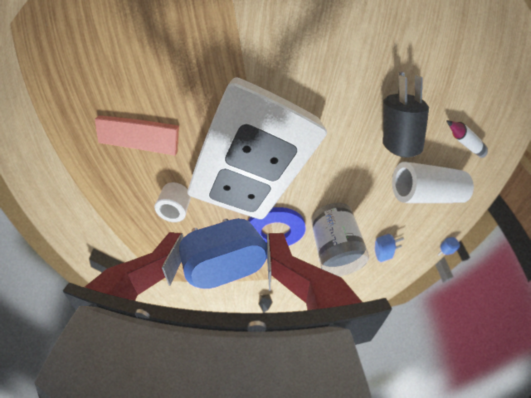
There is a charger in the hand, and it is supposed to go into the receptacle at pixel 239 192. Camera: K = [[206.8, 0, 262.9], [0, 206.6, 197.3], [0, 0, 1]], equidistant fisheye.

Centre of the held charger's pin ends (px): [210, 225]
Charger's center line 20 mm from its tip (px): [219, 245]
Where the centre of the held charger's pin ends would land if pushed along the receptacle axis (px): [218, 186]
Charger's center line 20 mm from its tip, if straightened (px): [204, 254]
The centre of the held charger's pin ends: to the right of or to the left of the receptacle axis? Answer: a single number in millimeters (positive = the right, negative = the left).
-15.5
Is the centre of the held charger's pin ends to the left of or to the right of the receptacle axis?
Left
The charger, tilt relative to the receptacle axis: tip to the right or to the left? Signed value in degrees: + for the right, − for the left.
-20.5
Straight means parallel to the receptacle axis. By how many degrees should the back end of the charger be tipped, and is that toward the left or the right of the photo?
20.5°, toward the left.
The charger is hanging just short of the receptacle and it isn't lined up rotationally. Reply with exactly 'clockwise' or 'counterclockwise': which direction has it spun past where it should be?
counterclockwise
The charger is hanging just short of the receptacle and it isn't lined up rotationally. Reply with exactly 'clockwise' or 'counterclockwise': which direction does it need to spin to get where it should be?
clockwise
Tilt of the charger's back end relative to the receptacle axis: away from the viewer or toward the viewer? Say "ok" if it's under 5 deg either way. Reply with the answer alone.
Toward
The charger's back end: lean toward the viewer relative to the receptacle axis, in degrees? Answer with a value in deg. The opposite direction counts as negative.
21.6
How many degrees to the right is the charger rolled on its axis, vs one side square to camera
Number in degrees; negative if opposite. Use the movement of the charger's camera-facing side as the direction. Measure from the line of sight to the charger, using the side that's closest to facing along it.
8.3
